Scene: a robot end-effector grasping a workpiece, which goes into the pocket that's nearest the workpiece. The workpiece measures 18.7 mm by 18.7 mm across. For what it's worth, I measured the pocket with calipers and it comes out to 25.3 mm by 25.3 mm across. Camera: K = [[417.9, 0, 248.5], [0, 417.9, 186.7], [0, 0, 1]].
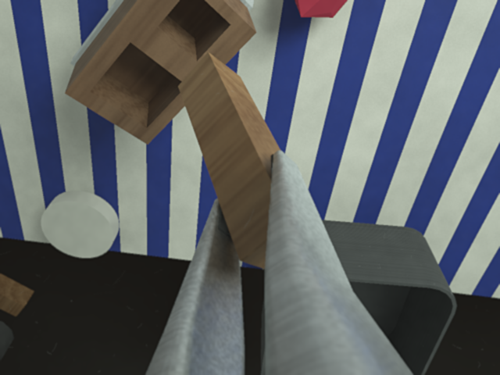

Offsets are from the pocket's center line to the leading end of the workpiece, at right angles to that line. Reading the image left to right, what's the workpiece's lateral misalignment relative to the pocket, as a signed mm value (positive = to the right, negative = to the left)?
+3.9 mm
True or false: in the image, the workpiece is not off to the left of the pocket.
True
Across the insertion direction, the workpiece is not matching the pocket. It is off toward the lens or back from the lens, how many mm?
Back from the lens, 5.4 mm.
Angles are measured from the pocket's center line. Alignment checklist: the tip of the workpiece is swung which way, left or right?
left
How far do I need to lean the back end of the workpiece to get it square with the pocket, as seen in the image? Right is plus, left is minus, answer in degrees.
-10°
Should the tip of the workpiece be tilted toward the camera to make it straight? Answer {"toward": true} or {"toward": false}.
{"toward": false}
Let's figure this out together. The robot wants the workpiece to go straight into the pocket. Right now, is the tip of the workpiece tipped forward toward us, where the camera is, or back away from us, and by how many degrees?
Forward toward us, 5 degrees.
